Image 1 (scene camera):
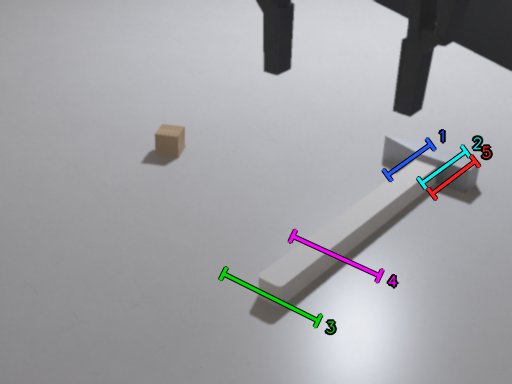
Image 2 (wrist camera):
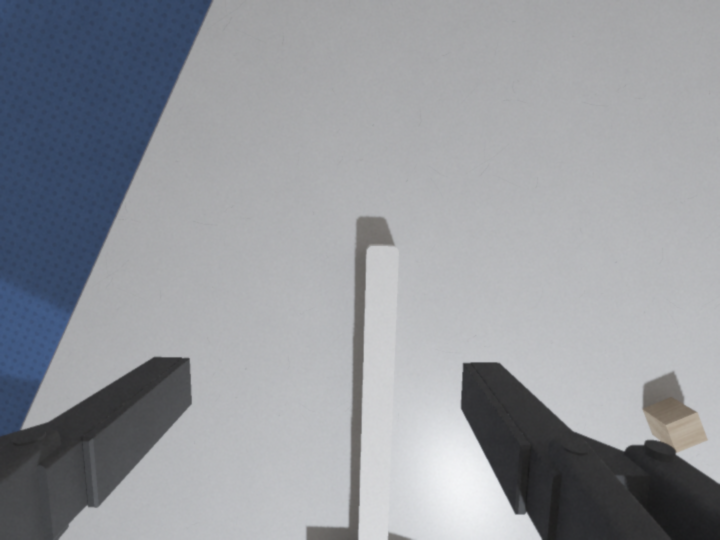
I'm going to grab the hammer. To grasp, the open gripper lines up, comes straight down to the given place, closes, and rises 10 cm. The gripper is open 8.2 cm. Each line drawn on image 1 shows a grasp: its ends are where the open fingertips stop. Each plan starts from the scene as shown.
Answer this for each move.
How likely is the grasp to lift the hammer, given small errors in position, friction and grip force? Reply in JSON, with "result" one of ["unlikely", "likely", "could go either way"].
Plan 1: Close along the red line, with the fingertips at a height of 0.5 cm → {"result": "likely"}
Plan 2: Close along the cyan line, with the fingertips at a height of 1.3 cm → {"result": "unlikely"}
